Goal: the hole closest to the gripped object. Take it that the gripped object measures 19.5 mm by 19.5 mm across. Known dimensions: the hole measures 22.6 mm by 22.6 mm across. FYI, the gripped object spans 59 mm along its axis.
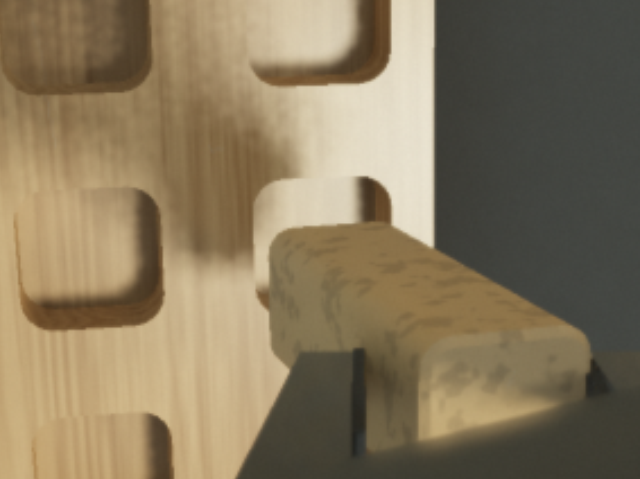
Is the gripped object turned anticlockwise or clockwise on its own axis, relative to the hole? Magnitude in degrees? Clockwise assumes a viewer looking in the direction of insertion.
1° clockwise
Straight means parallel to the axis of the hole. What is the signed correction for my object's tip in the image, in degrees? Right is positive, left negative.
8°
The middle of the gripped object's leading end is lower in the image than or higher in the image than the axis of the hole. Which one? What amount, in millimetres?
1.4 mm higher
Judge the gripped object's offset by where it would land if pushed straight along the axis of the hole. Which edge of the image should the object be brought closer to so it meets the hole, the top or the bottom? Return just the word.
bottom
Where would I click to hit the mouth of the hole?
(323, 246)
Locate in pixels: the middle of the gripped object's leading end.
(334, 291)
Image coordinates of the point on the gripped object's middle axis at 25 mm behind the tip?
(396, 337)
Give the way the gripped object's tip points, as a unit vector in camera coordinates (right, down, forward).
[-0.32, -0.27, 0.91]
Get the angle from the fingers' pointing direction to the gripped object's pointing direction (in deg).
19
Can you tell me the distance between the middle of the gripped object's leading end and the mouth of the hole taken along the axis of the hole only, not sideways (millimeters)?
33.7
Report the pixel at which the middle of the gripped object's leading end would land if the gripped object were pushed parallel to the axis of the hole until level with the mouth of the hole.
(297, 239)
